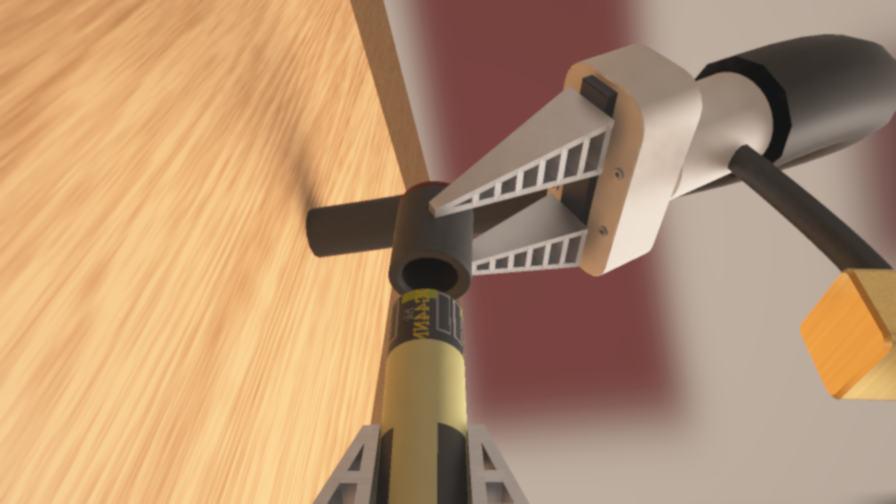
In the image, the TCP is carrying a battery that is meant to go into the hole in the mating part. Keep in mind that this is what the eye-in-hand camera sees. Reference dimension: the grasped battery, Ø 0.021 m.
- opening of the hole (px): [429, 279]
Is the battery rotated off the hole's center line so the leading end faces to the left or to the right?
left
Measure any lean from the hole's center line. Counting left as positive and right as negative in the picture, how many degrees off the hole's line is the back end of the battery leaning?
-3°
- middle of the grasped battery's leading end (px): [426, 313]
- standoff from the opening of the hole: 41.5 mm
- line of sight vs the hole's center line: 50 deg
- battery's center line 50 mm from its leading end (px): [423, 472]
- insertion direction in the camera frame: [0.05, -0.73, 0.68]
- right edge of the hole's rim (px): [458, 282]
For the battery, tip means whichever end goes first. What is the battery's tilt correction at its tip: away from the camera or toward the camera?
The tip needs 6° toward the camera.
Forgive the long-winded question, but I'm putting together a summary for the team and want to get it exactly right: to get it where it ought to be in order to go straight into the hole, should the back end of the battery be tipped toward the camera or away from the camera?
Away
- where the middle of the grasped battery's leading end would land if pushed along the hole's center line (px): [435, 217]
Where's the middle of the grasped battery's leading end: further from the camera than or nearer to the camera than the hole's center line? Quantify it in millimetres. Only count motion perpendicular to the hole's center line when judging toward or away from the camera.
nearer, 33.4 mm
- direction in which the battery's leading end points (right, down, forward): [-0.01, -0.65, 0.76]
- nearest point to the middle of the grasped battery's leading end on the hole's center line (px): [421, 372]
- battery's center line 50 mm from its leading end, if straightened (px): [410, 482]
